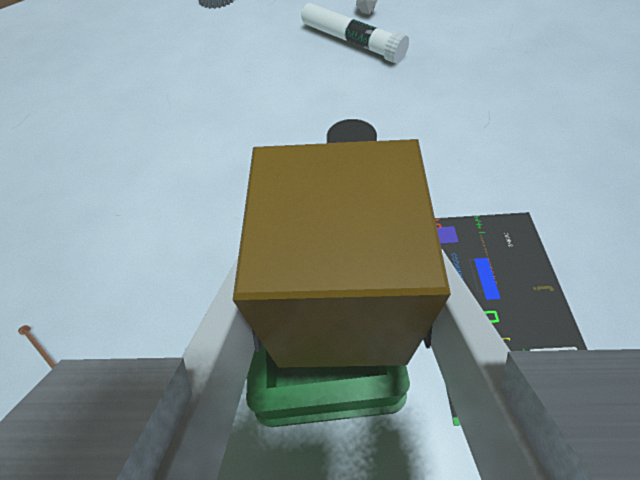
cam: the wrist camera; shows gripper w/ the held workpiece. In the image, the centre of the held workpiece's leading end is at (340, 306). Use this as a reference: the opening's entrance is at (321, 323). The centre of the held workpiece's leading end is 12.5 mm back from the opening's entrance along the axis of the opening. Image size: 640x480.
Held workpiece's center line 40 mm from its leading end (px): (337, 234)
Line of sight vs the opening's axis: 19°
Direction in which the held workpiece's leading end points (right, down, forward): [0.06, 0.53, 0.85]
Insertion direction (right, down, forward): [0.06, 0.53, 0.85]
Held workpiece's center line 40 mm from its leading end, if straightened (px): (337, 234)
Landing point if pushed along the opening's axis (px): (340, 320)
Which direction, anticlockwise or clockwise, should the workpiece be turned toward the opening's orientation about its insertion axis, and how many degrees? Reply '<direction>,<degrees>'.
anticlockwise,5
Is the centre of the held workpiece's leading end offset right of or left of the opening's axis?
Right
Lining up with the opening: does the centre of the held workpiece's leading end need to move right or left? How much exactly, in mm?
Left, 7 mm
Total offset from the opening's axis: 7 mm
